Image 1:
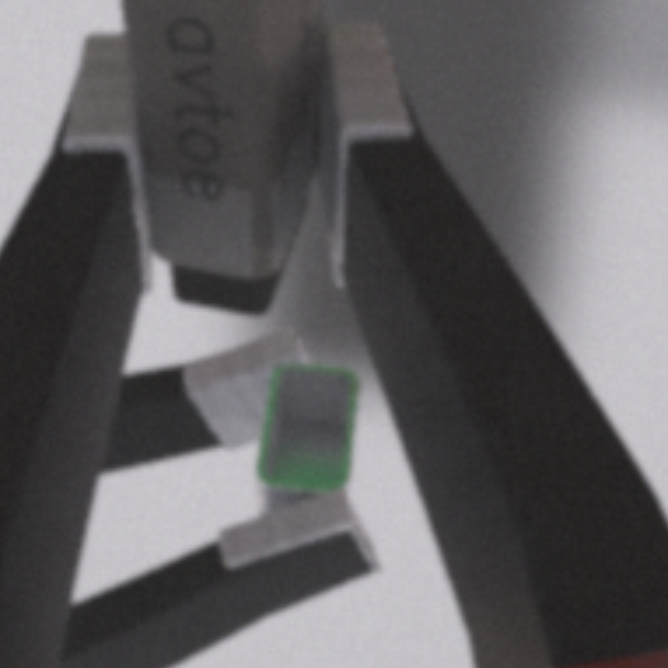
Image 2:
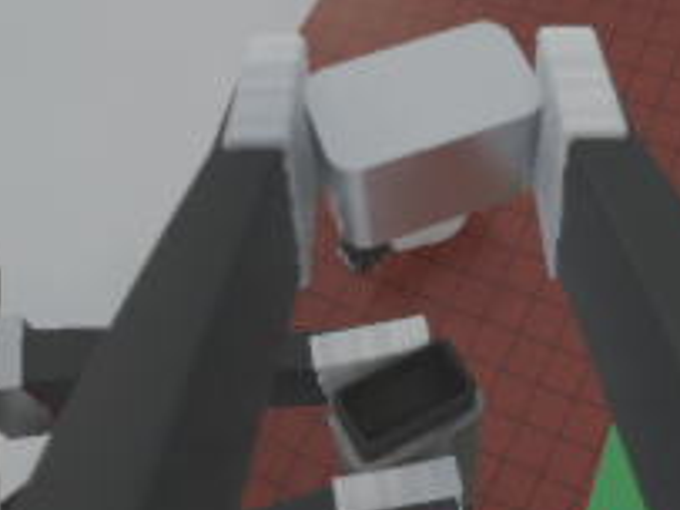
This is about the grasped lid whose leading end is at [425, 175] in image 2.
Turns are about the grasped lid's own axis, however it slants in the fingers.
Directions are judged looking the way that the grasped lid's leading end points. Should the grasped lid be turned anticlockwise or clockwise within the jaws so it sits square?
clockwise
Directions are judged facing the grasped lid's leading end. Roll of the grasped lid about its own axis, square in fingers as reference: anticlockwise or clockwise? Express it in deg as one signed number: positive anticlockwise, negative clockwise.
-20
